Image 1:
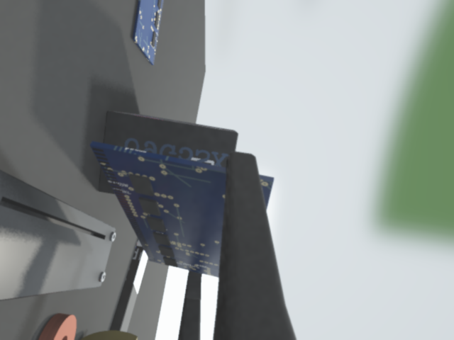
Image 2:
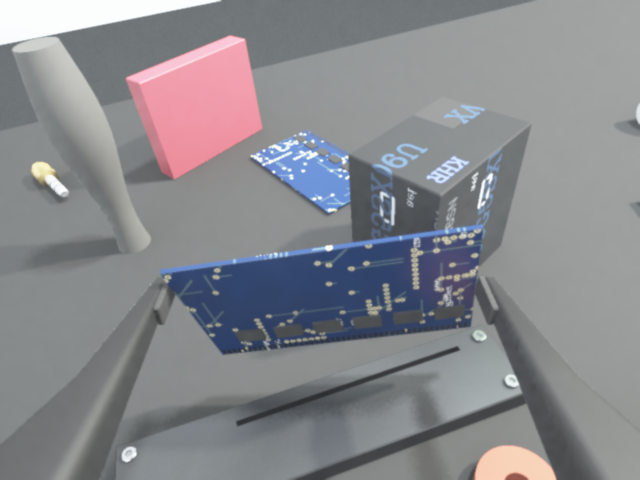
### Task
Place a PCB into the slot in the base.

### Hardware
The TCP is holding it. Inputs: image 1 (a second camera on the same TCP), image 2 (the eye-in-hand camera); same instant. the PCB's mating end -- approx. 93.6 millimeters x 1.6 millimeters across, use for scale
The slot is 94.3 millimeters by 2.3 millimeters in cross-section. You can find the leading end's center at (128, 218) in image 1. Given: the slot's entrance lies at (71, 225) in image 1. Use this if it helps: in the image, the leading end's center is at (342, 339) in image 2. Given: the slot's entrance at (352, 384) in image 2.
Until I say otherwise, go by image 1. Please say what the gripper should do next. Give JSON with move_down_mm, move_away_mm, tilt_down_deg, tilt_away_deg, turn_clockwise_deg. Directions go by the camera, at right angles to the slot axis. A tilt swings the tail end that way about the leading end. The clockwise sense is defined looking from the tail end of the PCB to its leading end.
{"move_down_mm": 6.5, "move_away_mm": 0.3, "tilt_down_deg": -4, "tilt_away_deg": 8, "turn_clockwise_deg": -17}
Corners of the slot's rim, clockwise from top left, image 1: (6, 197), (104, 235), (103, 239), (3, 206)
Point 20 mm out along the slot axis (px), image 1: (120, 233)
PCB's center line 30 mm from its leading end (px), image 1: (199, 234)
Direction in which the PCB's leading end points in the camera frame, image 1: [-0.97, -0.19, 0.13]
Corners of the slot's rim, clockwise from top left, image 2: (240, 419), (454, 347), (456, 351), (241, 425)
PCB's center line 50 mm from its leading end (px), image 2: (315, 258)
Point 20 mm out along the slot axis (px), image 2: (350, 355)
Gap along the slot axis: 21.9 mm
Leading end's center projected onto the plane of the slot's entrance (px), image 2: (345, 371)
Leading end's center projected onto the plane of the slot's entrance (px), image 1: (75, 209)
